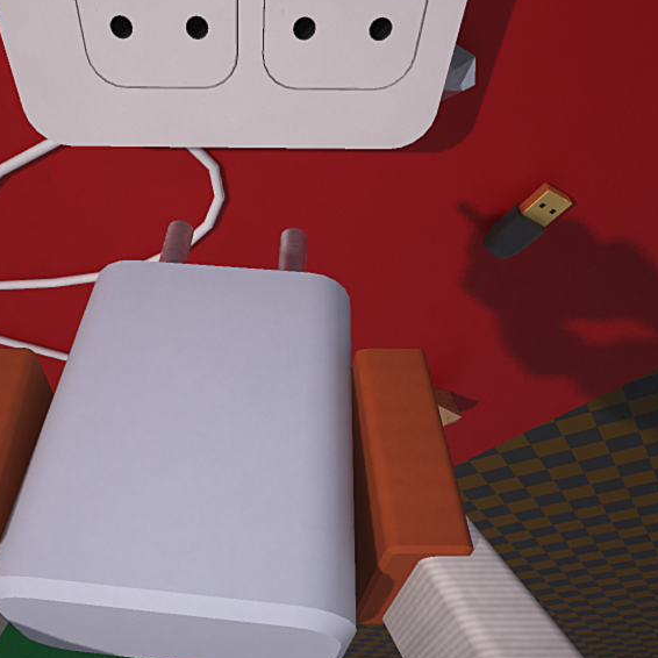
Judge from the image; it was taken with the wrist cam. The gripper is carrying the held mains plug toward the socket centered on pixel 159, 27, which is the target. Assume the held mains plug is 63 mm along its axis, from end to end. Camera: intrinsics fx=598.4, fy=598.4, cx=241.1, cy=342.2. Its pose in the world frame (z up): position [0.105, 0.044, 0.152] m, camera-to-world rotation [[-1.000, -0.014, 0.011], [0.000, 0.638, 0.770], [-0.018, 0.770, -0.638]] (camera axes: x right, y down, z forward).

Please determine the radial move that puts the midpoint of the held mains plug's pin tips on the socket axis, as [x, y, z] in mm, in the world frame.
[21.3, -0.5, 0.0]
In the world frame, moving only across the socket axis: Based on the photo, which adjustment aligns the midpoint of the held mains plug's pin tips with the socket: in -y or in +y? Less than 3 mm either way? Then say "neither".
neither
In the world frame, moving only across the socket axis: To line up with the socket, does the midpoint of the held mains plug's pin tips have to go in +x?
Yes
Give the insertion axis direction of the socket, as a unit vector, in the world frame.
[0.00, 0.00, -1.00]
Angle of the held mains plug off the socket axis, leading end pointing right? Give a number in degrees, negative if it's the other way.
5
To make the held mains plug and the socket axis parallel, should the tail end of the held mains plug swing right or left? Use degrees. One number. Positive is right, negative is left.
5
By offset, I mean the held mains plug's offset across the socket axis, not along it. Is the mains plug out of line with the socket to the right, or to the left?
right
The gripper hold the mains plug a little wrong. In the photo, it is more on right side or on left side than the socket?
Right side
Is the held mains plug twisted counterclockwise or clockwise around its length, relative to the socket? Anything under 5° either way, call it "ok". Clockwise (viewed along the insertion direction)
ok
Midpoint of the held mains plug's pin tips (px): (237, 232)
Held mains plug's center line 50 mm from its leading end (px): (190, 514)
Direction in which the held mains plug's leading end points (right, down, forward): [0.10, -0.76, 0.64]
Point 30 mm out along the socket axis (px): (144, 87)
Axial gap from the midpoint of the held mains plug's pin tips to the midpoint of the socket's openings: 77.8 mm
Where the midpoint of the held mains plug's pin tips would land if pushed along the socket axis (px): (244, 30)
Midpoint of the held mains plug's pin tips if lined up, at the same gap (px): (110, 228)
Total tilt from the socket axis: 5°
